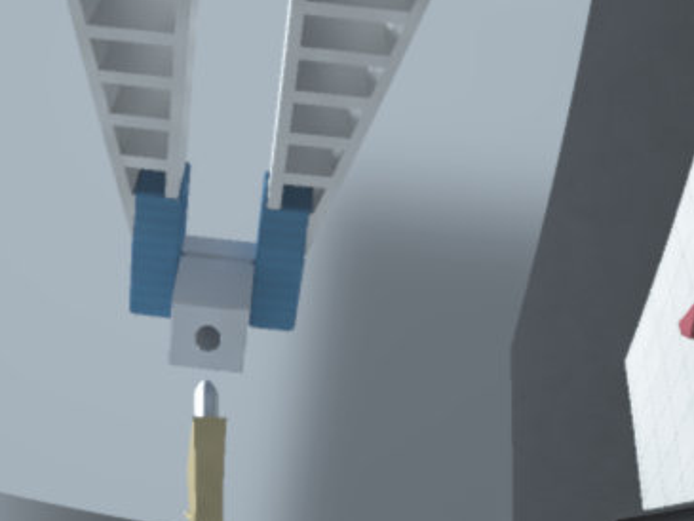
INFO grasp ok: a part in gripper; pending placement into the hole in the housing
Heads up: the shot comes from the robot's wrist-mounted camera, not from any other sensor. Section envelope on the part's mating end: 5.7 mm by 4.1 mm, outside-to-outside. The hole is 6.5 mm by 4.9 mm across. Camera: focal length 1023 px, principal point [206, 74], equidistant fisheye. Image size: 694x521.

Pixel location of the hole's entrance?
[207, 339]
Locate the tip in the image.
[206, 387]
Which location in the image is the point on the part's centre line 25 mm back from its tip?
[206, 498]
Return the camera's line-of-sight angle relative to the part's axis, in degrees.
43 deg
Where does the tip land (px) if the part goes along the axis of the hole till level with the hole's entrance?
[215, 318]
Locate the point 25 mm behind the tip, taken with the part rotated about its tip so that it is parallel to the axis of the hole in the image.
[190, 495]
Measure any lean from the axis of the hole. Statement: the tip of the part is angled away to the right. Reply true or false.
false
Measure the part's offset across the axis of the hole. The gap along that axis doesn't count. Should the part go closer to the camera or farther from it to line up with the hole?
Farther
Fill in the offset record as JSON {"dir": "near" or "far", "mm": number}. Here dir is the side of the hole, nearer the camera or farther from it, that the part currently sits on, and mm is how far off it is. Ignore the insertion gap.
{"dir": "near", "mm": 5.3}
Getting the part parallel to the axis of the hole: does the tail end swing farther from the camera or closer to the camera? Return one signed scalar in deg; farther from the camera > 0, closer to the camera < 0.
-1
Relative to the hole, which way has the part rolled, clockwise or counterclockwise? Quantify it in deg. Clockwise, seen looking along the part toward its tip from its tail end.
clockwise, 1 deg
